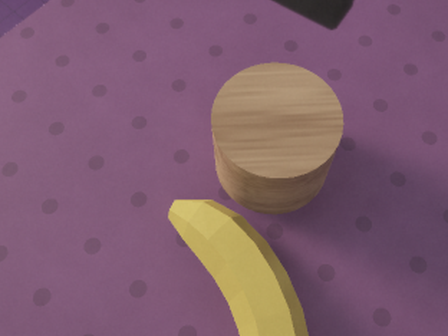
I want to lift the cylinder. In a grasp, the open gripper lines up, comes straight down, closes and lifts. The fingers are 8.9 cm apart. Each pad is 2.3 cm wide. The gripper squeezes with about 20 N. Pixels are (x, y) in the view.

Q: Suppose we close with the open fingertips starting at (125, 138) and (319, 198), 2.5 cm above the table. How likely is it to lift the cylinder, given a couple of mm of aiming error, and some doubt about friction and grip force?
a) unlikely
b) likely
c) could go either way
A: c
